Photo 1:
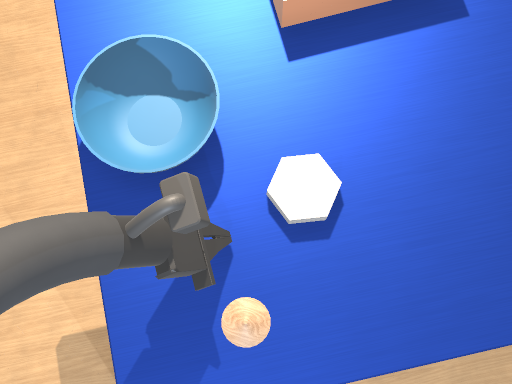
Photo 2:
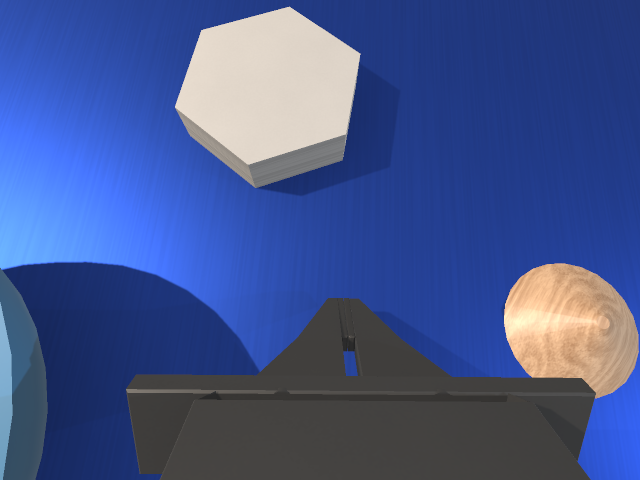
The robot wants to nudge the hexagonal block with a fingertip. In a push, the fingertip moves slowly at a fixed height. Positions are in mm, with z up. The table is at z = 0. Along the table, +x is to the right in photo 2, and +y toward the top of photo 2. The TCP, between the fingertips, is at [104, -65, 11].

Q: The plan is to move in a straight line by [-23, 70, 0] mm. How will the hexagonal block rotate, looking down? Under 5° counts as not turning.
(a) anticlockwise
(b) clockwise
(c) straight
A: c

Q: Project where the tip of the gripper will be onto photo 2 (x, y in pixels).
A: [286, 141]
